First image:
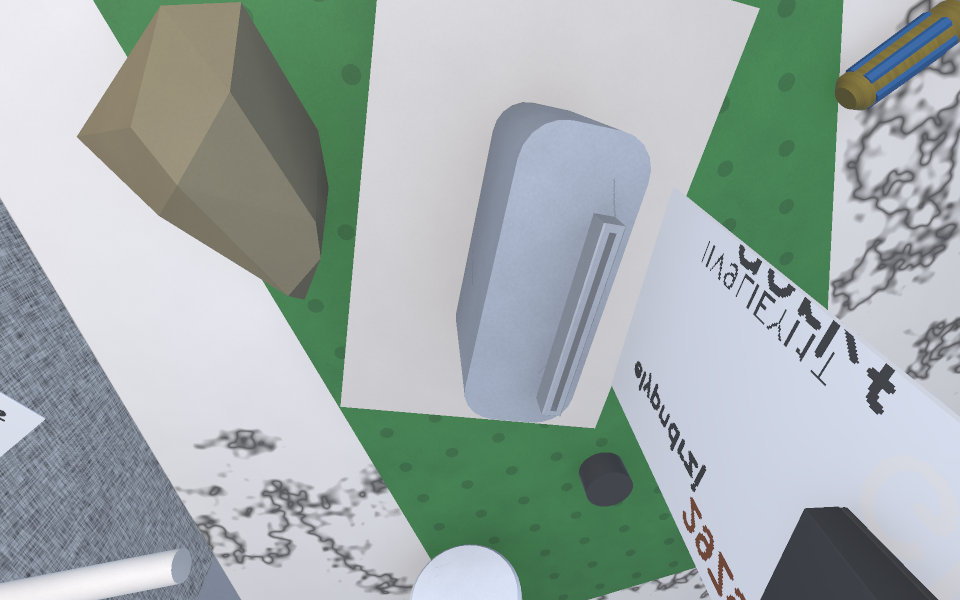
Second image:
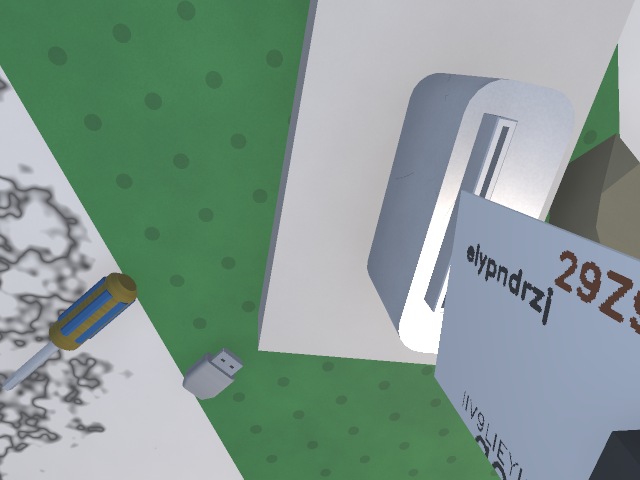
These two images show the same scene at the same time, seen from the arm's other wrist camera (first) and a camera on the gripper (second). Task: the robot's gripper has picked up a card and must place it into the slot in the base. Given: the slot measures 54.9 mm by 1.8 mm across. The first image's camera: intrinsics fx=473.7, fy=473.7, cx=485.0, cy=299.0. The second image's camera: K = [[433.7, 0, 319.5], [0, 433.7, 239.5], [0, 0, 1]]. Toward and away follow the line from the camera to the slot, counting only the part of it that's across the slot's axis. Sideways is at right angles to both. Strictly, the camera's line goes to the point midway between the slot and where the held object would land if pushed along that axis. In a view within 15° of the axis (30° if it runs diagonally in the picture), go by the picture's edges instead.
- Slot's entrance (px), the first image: x=580, y=330
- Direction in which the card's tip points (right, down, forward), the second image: [-0.13, -0.29, 0.95]
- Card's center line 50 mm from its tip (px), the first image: x=766, y=484
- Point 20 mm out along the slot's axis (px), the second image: x=509, y=254
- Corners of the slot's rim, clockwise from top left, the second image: x=502, y=127, x=508, y=129, x=446, y=306, x=441, y=306
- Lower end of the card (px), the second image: x=448, y=288
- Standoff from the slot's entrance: 10 mm
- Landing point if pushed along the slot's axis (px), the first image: x=623, y=280
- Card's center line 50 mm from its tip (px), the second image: x=575, y=411
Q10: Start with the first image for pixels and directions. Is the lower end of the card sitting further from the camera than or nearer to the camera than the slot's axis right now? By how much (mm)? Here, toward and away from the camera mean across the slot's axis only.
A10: Nearer, 6 mm
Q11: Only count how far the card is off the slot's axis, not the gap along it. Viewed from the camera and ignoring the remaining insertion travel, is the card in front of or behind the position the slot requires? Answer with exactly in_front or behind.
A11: in_front
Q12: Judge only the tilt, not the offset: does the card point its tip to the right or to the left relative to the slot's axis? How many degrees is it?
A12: Right, 4°
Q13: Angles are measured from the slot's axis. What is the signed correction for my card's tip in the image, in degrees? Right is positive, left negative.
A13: -4°
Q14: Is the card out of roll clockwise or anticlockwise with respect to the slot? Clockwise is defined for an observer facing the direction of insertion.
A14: Anticlockwise
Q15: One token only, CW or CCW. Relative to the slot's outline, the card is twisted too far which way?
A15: CCW
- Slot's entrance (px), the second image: x=472, y=224
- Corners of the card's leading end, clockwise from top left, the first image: x=670, y=194, x=674, y=194, x=615, y=380, x=612, y=380
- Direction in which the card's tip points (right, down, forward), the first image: [-0.10, -0.55, 0.83]
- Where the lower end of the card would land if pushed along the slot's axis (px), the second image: x=434, y=271
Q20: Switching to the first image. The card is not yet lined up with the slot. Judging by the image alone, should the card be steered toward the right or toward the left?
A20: Toward the left
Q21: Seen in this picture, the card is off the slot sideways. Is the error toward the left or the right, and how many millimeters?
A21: Toward the right, 16 mm
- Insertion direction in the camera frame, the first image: [-0.11, -0.45, 0.88]
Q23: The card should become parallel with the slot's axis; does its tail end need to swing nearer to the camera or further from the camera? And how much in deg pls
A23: Nearer, 5°
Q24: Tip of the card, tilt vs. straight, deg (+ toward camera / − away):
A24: 5°
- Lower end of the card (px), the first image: x=639, y=298
